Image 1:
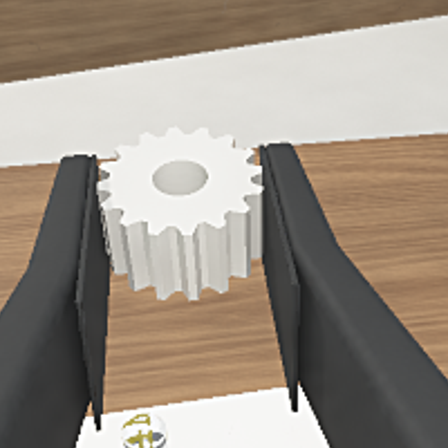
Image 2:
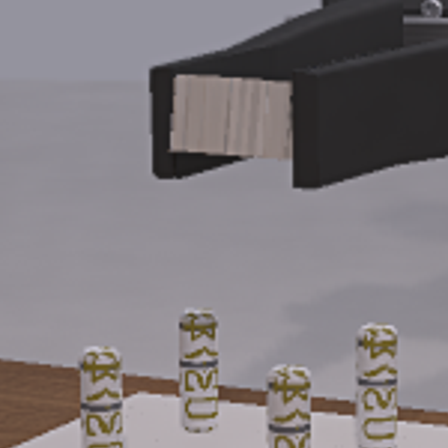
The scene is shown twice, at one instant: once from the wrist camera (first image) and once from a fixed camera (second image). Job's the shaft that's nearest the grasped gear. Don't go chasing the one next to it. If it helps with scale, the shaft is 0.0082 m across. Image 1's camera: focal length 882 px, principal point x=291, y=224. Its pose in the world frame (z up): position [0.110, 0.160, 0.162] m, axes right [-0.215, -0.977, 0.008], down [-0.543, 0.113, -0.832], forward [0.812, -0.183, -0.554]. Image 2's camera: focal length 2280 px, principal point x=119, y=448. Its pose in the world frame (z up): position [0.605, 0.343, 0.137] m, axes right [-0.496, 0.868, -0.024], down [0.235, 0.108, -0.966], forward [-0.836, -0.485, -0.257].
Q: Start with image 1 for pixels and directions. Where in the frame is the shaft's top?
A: x=143, y=425
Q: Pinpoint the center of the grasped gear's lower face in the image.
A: x=185, y=242
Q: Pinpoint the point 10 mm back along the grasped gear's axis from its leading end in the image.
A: x=181, y=196
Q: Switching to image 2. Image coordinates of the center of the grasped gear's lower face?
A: x=237, y=155
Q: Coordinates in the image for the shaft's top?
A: x=289, y=368
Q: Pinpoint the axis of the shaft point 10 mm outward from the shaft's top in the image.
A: x=289, y=316
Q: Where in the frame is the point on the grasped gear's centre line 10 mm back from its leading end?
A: x=242, y=101
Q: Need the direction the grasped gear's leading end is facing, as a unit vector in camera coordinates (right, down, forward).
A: [-0.08, 0.99, 0.13]
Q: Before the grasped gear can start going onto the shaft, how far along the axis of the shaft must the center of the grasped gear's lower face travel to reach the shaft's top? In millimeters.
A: 39.6 mm
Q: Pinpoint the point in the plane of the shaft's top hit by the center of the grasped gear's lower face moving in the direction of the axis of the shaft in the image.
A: x=240, y=364
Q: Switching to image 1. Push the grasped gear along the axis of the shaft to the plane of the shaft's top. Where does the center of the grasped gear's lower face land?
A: x=198, y=416
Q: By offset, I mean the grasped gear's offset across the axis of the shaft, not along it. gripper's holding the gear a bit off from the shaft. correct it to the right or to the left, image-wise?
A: to the left
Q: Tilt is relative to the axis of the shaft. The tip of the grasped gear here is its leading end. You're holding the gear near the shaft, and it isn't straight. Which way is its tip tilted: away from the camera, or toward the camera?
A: away
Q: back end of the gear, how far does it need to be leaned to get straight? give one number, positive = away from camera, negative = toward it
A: +10°
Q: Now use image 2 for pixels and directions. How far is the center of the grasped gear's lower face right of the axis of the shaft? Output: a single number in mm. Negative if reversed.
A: -9.3
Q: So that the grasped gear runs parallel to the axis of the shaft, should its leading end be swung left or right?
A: Right
